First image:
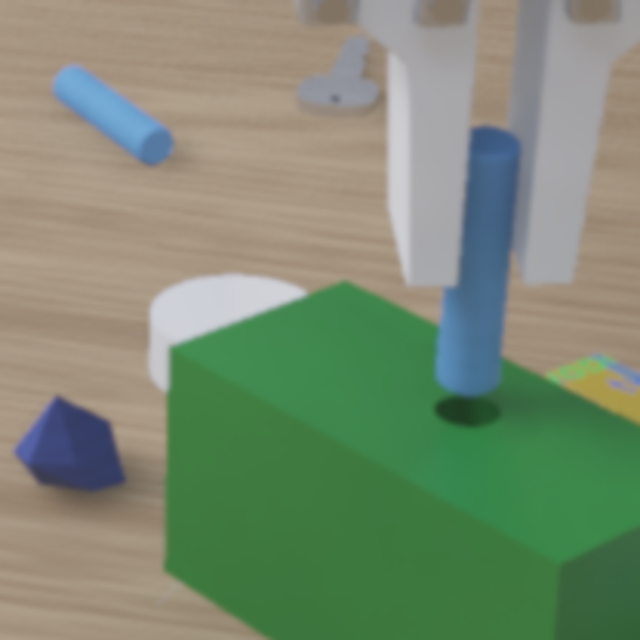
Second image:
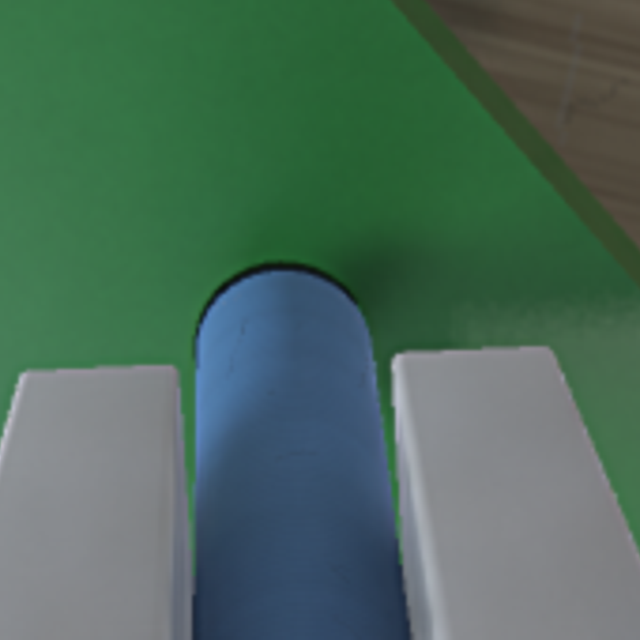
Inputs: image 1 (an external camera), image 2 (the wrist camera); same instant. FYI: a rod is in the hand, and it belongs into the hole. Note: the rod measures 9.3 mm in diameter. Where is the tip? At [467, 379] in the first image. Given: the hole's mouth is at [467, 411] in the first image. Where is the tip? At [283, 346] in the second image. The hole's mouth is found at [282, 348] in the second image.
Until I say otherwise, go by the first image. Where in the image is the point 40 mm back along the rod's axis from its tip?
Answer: [487, 150]

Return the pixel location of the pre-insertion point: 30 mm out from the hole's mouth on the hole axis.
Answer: [479, 228]

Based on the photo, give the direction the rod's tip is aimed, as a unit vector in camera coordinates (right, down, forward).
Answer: [0.02, 0.85, 0.53]

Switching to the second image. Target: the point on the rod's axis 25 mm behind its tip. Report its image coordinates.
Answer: [298, 595]

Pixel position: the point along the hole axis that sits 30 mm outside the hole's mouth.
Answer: [304, 550]

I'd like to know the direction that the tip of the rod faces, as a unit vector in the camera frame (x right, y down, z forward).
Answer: [0.03, -0.20, 0.98]

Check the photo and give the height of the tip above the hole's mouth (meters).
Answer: 0.0046 m

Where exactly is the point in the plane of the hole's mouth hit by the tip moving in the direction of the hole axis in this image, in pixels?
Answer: [281, 322]

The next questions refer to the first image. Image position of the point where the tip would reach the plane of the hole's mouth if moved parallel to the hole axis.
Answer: [465, 406]

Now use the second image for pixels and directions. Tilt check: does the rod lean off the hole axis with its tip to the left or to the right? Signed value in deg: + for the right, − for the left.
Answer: +1

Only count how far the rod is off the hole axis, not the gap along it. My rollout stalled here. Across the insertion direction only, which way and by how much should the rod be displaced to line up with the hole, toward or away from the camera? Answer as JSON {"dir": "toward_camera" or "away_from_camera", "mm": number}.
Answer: {"dir": "away_from_camera", "mm": 1.5}

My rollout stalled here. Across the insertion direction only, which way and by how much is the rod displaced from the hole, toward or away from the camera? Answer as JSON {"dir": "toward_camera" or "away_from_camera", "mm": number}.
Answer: {"dir": "toward_camera", "mm": 1.5}

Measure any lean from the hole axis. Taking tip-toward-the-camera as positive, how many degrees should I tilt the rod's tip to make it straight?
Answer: -9 degrees

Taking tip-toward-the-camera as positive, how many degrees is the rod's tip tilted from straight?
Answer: 9 degrees

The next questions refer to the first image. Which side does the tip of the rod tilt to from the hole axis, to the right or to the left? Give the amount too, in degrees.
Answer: left, 1°
